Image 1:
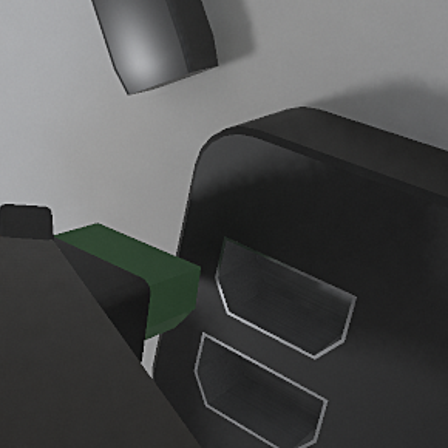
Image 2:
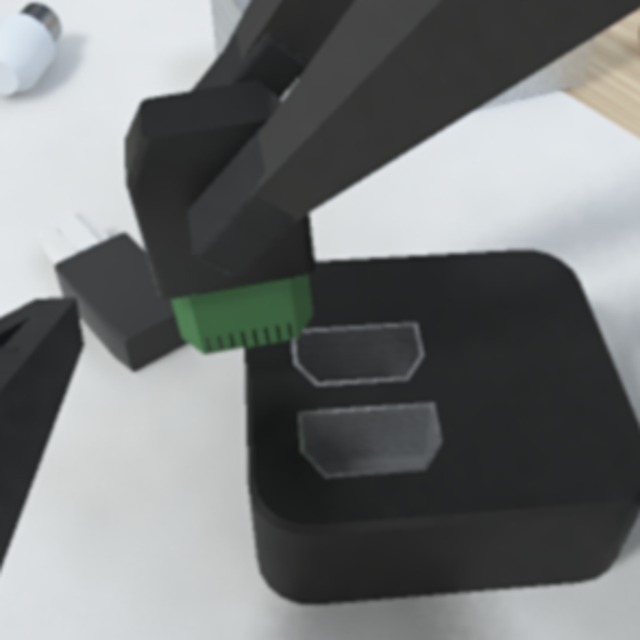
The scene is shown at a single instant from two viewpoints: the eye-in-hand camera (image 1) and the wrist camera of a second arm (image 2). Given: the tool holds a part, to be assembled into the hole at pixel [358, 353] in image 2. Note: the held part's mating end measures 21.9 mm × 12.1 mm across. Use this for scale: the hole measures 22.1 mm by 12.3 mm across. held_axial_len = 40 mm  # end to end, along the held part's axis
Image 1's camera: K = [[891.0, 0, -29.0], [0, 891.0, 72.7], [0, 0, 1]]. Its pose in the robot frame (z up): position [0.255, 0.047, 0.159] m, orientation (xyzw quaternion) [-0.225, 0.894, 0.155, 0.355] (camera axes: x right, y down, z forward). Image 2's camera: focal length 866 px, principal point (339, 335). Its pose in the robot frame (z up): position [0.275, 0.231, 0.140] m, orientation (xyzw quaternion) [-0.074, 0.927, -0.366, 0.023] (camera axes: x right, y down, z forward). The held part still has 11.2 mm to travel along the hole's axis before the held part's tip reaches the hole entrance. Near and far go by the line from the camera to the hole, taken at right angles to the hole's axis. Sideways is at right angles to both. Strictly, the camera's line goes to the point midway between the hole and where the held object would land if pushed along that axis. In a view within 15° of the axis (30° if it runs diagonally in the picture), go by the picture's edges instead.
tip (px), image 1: (143, 276)
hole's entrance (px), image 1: (278, 300)
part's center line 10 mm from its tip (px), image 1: (105, 290)
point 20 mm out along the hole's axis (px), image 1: (216, 340)
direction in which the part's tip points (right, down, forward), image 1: [0.75, -0.08, 0.66]
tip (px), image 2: (247, 321)
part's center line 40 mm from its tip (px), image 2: (204, 110)
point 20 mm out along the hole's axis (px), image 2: (361, 271)
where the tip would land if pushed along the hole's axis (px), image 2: (251, 366)
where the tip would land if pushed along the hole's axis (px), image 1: (178, 259)
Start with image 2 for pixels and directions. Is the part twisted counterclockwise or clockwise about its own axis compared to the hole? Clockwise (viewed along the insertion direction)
counterclockwise
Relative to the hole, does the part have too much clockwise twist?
No.
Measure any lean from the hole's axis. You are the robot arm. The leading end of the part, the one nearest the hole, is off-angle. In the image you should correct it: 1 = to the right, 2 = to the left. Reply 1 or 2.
2
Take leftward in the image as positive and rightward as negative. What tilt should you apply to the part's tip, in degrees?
4.4°
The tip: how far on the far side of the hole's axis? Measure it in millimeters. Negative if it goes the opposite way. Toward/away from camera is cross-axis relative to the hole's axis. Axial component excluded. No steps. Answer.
-2.2
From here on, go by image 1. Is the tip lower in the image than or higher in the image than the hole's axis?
higher
